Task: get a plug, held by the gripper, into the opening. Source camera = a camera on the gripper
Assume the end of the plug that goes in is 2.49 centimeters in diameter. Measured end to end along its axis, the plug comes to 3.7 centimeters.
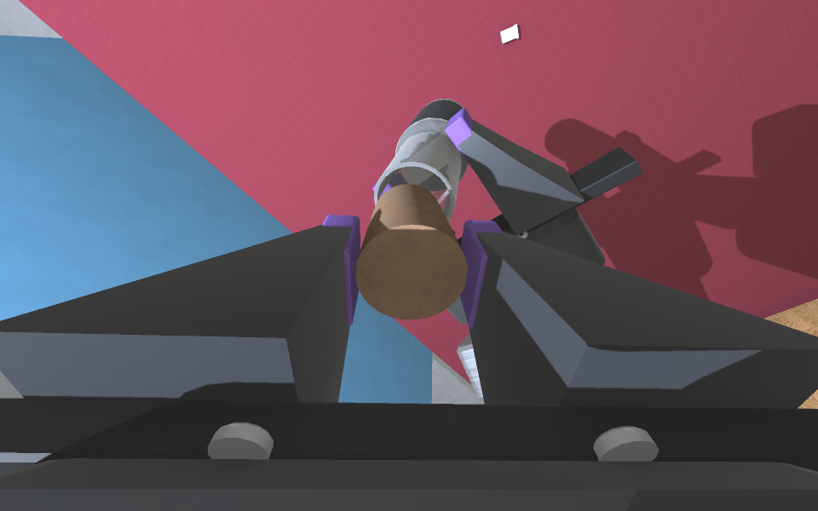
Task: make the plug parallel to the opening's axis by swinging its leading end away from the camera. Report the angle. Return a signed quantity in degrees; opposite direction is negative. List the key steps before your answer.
Leading end at (407, 217)
30 mm back along its center line: (410, 261)
If it were straight, that would be at (385, 271)
The difference has a component of 16.3 px toward the camera
At about 2.99 px/mm, that's 16.3 / 2.99 = 5.5 mm
Its tail end leans asin(5.5 / 30) = 11° that way, so its leading end points away from the camera
Final answer: -11
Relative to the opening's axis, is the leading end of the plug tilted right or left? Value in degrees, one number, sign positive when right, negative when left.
-9
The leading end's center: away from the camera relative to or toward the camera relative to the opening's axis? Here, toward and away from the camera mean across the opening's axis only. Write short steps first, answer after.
Leading end at (407, 217), opening at (413, 203)
Gap along the axis ≈ 4.0 mm
Pushed straight in, it lands at (409, 211)
Its miss has a component of 9.7 px away from the camera
Scale that way ≈ 2.58 px/mm
Offset = 9.7 / 2.58 = 3.8 mm
Final answer: away
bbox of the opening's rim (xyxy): [377, 166, 450, 234]
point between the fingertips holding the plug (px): (410, 251)
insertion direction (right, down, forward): [0.20, -0.58, 0.79]
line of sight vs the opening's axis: 28 deg
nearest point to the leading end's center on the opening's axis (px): (411, 208)
